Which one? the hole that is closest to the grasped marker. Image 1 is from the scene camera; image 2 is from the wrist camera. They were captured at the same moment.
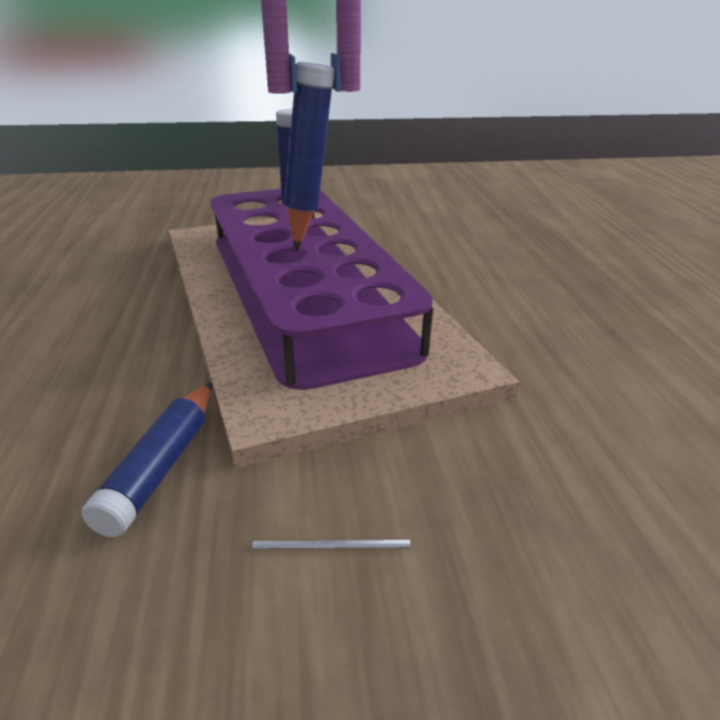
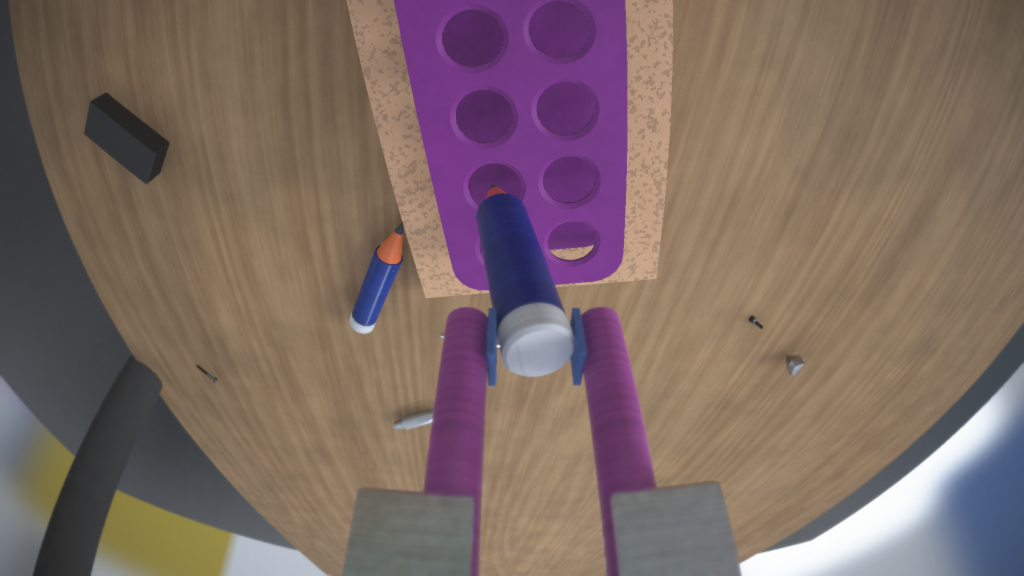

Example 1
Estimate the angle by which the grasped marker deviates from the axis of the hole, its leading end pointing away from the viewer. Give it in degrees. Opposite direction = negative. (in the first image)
-2.9
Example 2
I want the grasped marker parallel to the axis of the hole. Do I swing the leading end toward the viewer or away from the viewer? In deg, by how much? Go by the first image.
2.9° away
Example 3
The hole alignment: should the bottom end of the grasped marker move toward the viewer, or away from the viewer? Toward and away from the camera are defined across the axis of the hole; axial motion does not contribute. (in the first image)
toward
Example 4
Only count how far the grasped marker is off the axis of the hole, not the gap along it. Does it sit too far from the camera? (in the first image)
Yes.
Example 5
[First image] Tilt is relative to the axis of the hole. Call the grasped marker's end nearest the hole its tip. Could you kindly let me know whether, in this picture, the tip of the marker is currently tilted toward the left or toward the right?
The tip is tilted toward the left.
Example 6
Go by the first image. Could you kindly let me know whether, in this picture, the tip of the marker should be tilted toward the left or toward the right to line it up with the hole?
The tip should be tilted toward the right.
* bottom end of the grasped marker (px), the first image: (296, 250)
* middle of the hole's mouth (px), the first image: (299, 276)
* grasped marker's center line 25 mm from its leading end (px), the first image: (301, 205)
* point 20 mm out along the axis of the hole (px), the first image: (298, 242)
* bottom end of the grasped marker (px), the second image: (493, 186)
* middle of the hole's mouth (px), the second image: (494, 189)
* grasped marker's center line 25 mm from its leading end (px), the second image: (501, 216)
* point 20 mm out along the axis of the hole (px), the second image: (492, 211)
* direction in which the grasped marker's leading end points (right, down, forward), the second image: [-0.16, -0.62, 0.77]
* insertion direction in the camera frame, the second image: [0.00, -0.65, 0.76]
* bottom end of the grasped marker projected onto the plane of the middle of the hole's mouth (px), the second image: (494, 173)
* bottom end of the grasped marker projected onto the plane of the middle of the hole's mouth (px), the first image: (297, 271)
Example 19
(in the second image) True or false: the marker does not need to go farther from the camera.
False
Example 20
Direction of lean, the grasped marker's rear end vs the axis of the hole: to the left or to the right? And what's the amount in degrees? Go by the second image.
8.7° right
